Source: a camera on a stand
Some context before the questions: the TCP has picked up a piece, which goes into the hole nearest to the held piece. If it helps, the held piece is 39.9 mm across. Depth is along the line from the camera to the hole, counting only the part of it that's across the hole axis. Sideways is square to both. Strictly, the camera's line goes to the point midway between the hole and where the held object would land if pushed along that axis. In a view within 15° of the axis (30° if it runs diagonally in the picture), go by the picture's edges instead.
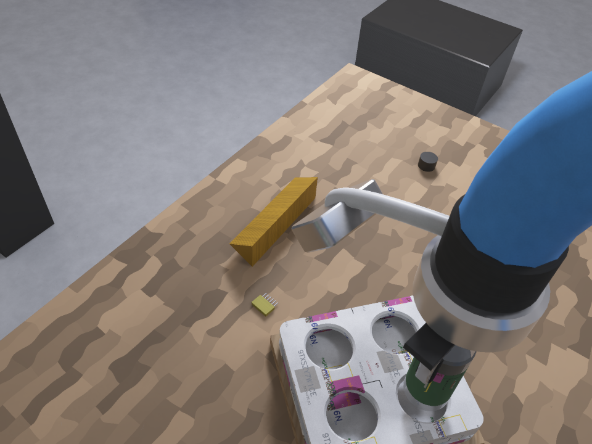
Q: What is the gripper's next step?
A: It's lined up and straight, so slide it straight in.
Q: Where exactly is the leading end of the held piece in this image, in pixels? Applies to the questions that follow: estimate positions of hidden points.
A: [426, 389]
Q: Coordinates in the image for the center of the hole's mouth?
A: [423, 396]
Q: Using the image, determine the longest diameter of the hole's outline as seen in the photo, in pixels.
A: 54 px
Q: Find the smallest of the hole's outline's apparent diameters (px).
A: 45 px
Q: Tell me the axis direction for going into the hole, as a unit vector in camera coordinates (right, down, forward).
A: [-0.05, 0.67, 0.74]
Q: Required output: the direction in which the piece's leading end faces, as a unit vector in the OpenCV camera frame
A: [-0.05, 0.67, 0.74]
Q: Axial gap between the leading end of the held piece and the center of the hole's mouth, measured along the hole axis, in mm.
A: 12.9 mm
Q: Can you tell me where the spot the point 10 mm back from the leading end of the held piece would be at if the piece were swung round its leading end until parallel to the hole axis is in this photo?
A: [428, 384]
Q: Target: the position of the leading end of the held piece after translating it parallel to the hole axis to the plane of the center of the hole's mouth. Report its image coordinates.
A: [422, 396]
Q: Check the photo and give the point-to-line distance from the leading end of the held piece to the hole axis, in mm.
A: 0.6 mm
